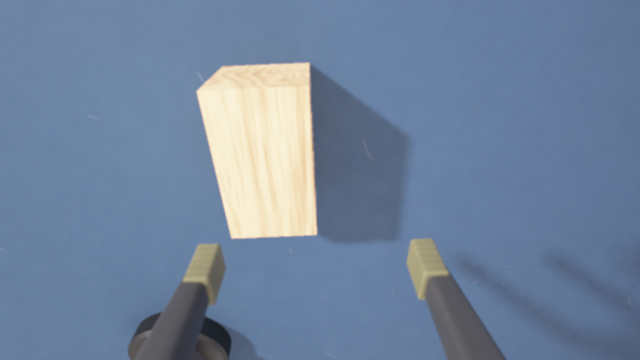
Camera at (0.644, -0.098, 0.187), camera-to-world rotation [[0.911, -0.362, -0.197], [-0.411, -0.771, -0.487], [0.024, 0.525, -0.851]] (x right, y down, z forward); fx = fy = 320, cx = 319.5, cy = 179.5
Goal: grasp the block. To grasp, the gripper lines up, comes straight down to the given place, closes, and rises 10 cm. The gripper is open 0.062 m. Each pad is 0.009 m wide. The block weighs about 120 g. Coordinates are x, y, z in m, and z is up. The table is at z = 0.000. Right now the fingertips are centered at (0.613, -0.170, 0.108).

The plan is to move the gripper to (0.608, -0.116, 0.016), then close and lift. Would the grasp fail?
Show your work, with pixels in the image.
Open fingertips: (199, 54) and (323, 52)
Their height above the table: 0.016 m
Way in: clear.
Between the pads: nothing. They close 0.004 m to the side of it.
Answer: Yes
